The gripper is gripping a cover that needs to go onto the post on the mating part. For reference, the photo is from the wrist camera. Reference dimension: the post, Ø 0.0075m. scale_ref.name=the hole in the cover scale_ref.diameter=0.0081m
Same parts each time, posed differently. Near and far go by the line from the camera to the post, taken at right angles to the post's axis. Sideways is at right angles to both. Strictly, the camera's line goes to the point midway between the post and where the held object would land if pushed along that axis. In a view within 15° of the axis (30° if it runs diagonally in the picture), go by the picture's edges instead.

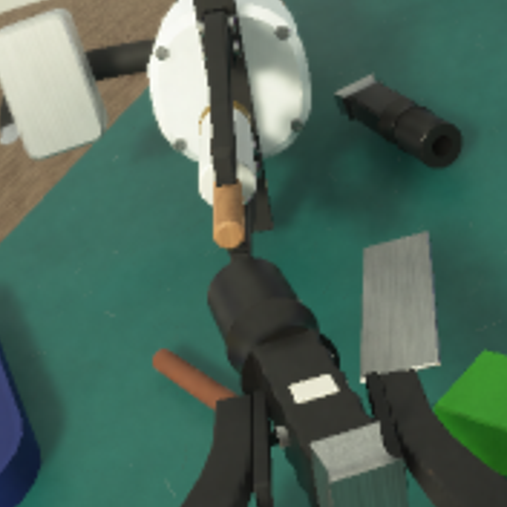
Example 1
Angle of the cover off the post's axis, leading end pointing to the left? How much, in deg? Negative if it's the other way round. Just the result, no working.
12
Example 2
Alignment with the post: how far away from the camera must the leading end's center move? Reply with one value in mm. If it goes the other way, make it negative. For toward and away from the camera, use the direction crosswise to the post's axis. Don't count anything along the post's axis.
-2.8
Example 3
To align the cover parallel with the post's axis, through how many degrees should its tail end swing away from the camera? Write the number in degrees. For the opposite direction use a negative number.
6
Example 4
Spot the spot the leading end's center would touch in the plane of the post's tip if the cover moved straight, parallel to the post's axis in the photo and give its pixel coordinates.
(244, 246)

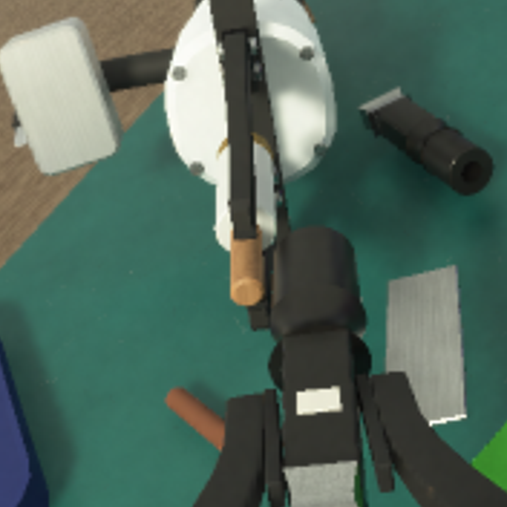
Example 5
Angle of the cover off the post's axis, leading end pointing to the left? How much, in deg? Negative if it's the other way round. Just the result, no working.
-2
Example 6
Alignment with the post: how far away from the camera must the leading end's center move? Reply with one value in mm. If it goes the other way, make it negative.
8.1
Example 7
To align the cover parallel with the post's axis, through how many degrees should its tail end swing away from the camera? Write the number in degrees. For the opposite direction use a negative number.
-2
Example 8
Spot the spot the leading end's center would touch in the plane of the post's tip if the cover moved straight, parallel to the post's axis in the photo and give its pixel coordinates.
(314, 258)

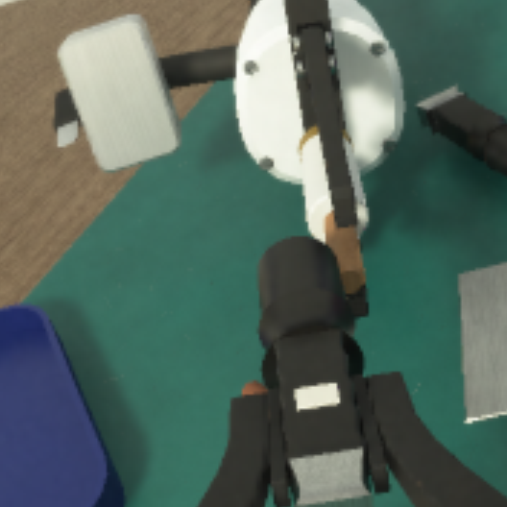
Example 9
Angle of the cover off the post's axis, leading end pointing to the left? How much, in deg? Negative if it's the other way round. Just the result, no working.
2
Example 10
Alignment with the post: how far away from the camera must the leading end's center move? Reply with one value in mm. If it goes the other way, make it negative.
6.0
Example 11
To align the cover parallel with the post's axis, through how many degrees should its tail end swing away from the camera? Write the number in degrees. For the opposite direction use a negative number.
1
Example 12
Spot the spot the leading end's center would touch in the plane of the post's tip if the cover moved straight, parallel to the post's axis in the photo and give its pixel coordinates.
(297, 265)

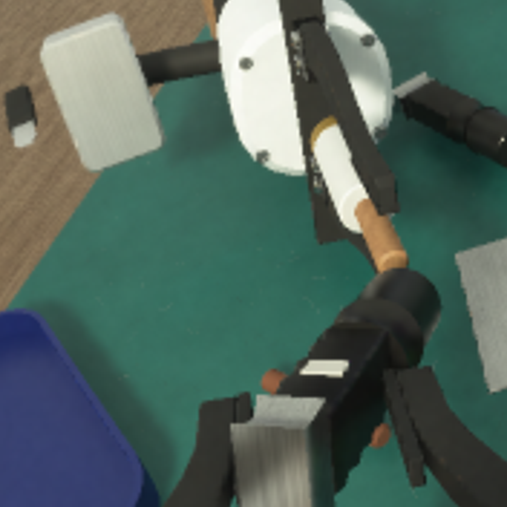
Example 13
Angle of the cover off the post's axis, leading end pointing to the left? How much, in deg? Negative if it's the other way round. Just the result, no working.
-20
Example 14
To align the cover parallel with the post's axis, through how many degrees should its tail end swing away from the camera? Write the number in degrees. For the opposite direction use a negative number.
26
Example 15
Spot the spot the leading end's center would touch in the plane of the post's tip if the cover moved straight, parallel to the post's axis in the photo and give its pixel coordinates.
(385, 268)

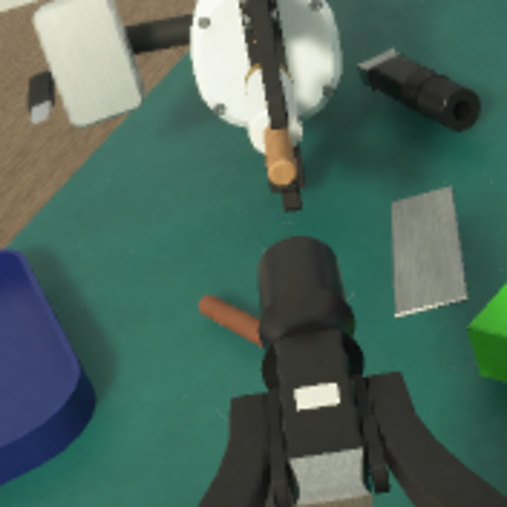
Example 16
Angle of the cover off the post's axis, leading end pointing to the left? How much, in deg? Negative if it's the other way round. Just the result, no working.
0
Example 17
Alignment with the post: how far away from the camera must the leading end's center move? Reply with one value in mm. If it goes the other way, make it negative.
0.0
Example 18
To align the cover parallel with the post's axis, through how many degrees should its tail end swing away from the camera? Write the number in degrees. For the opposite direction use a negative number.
0
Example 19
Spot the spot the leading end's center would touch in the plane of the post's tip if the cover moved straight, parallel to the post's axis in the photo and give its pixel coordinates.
(282, 174)

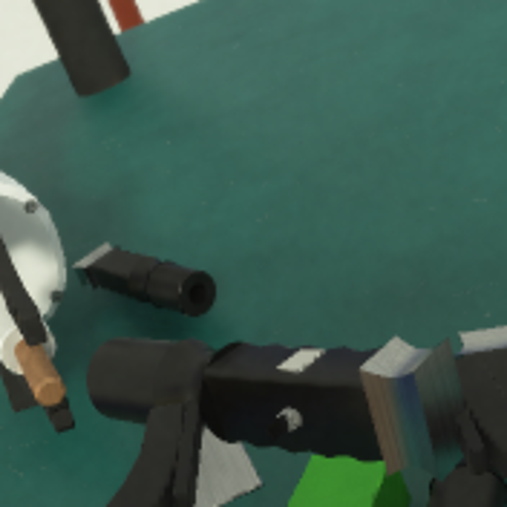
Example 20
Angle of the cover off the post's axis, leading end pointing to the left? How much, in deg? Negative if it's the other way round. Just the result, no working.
28
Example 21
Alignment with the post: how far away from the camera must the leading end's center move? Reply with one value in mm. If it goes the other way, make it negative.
7.7
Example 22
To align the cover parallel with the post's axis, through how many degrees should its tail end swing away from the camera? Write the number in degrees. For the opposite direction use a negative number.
3
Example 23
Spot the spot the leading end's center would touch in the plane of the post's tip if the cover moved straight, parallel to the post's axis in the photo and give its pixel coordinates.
(89, 336)

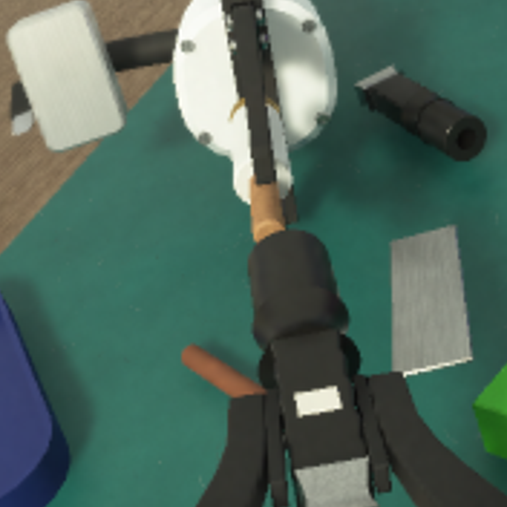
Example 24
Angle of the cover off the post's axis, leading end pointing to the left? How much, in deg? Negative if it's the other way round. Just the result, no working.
2
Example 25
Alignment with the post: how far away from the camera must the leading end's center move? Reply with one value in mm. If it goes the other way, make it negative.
3.5
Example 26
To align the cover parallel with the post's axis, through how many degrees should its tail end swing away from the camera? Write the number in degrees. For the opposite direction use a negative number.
-2
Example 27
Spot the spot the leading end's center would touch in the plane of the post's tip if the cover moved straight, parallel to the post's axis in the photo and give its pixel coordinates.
(282, 220)

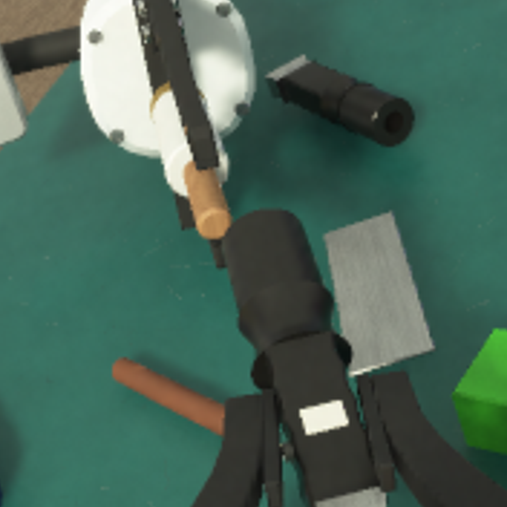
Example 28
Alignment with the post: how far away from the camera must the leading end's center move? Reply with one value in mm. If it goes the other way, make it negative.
-4.8
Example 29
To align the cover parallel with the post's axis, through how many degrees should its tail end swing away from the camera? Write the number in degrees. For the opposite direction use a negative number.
-14
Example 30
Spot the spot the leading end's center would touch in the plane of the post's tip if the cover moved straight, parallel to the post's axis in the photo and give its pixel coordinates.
(259, 231)
